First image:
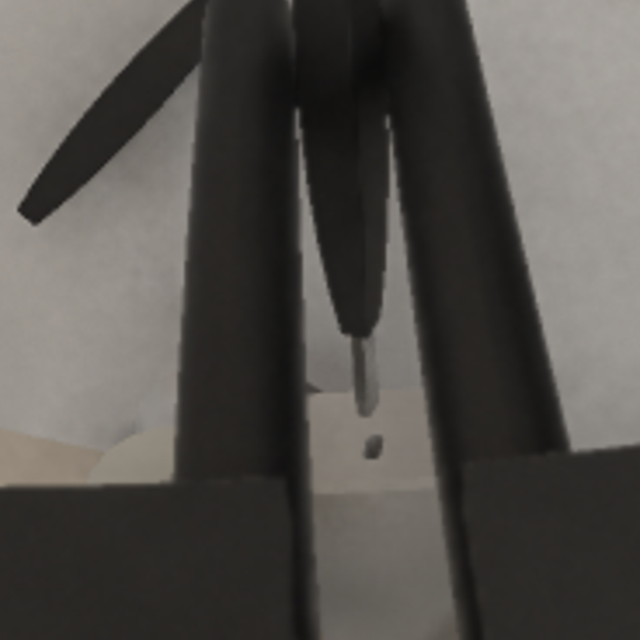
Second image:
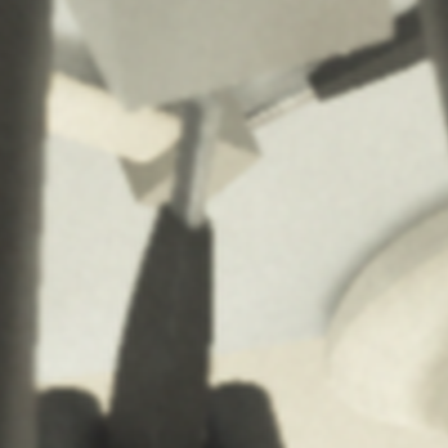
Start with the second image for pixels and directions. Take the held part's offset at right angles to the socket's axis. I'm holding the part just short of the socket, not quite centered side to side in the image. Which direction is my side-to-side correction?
Rightward.
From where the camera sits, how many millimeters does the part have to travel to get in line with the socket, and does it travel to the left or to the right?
1.0 mm, to the right
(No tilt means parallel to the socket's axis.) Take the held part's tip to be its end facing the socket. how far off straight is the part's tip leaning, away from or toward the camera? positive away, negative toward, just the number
+3.8°
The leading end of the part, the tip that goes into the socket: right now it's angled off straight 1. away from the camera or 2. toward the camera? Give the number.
1
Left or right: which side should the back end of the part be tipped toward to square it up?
Right
